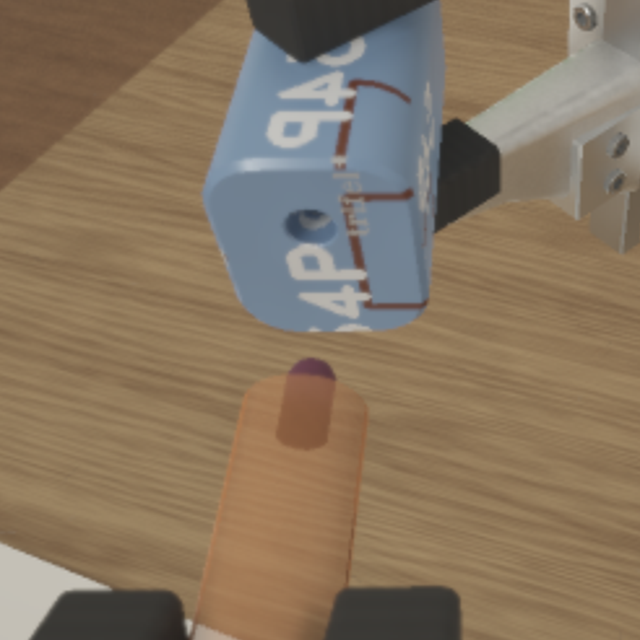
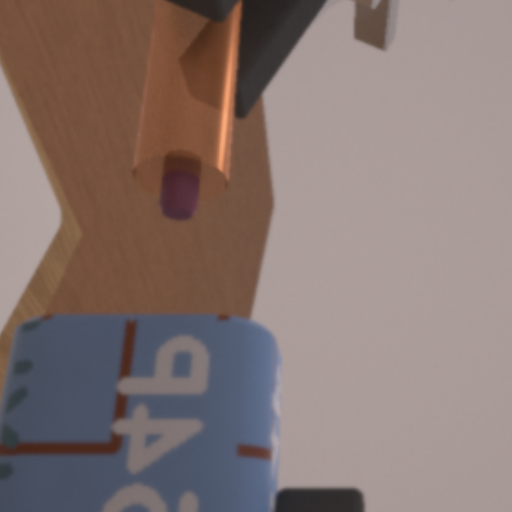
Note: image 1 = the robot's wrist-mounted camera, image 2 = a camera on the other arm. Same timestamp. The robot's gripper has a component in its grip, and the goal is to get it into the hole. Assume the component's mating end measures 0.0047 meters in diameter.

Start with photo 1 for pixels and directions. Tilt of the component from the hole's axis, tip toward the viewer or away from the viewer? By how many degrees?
0°
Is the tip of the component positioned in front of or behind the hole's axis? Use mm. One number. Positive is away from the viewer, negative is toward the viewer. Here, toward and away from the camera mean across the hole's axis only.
3.0
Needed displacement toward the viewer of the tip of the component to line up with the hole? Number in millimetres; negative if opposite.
3.0
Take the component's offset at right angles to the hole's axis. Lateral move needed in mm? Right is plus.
-2.8 mm
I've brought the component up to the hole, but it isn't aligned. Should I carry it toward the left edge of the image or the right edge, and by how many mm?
The left edge, 2.8 mm
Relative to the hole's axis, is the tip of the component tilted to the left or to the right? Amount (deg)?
0°
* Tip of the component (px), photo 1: (313, 368)
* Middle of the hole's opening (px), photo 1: (310, 229)
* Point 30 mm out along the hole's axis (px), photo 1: (261, 479)
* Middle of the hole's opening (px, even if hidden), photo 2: (199, 342)
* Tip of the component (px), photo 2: (177, 214)
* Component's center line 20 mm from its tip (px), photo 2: (191, 82)
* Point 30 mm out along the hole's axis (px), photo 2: (217, 125)
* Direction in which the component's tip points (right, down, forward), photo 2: [0.00, 0.92, -0.39]
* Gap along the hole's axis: 15.8 mm
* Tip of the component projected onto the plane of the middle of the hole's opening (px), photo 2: (164, 337)
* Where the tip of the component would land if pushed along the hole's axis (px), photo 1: (333, 252)
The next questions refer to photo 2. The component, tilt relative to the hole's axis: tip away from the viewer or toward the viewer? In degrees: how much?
0°
